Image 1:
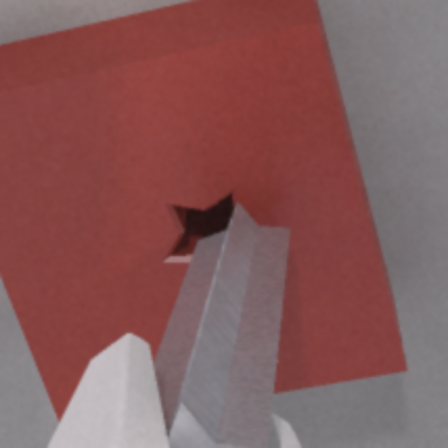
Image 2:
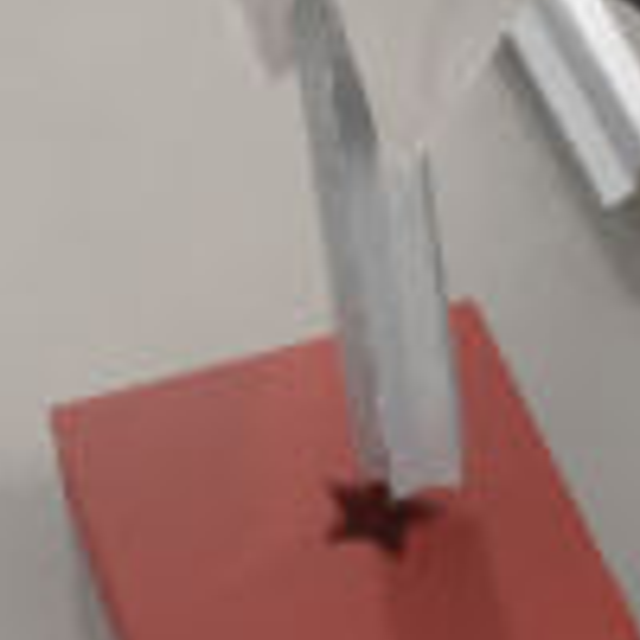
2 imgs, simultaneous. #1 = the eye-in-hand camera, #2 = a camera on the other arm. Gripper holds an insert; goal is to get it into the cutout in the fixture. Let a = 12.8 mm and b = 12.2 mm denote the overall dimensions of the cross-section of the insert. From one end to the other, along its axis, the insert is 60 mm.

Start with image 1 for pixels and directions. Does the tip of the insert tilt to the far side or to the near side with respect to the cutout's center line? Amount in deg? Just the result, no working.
far side, 18°
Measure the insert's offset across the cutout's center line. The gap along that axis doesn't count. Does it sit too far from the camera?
No.
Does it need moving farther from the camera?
Yes.
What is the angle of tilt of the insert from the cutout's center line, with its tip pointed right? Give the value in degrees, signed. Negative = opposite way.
+4
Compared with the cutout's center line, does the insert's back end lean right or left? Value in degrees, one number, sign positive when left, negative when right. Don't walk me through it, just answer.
+4
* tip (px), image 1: (246, 249)
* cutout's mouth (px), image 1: (212, 236)
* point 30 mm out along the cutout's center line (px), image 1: (204, 392)
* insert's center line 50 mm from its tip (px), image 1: (208, 424)
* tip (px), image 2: (417, 471)
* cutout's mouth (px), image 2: (378, 510)
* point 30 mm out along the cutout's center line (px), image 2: (366, 323)
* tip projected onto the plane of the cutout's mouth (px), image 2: (419, 498)
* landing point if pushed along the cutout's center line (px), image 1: (246, 229)
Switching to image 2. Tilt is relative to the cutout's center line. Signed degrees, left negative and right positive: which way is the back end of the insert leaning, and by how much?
-4°
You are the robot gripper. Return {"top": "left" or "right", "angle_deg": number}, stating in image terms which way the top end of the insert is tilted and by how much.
{"top": "left", "angle_deg": 4}
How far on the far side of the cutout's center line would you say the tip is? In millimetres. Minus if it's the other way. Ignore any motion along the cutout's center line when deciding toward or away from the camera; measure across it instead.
+1.5
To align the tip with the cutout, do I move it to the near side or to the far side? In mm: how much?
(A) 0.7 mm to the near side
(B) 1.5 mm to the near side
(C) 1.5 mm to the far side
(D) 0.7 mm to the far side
B
